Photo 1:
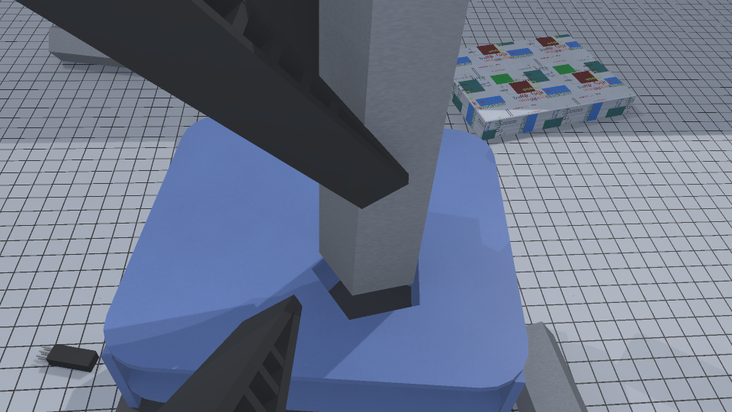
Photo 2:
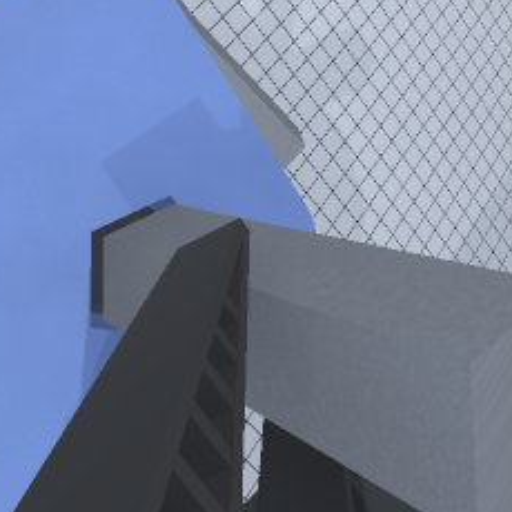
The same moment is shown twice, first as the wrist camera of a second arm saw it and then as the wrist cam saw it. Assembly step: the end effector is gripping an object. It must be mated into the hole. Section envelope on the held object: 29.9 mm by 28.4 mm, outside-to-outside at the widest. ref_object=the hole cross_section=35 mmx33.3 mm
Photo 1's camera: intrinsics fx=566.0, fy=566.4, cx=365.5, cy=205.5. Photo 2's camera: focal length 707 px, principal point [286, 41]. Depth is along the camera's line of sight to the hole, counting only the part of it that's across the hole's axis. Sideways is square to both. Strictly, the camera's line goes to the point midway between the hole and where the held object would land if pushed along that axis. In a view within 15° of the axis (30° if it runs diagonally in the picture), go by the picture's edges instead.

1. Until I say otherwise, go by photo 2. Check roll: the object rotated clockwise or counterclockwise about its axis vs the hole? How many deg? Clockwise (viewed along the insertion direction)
0°
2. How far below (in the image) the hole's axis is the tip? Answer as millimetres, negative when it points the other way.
-0.4
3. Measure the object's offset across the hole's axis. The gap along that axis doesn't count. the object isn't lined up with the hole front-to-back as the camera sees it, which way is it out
forward, toward the camera
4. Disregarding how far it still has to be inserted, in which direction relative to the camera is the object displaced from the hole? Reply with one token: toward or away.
toward
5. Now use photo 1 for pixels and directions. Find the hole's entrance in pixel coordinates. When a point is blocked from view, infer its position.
[370, 272]
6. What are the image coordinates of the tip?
[370, 256]
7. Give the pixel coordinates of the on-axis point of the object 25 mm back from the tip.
[376, 197]
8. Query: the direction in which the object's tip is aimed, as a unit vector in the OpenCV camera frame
[-0.06, 0.70, 0.71]
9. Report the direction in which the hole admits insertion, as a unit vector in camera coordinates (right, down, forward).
[-0.05, 0.70, 0.71]
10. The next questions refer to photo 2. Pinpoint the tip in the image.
[155, 270]
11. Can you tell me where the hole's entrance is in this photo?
[149, 269]
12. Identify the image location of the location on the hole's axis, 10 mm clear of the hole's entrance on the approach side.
[168, 277]
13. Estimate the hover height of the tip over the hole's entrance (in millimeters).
6.0
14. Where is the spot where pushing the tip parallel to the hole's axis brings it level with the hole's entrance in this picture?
[144, 265]
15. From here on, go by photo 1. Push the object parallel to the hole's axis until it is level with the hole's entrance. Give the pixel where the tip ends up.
[369, 268]
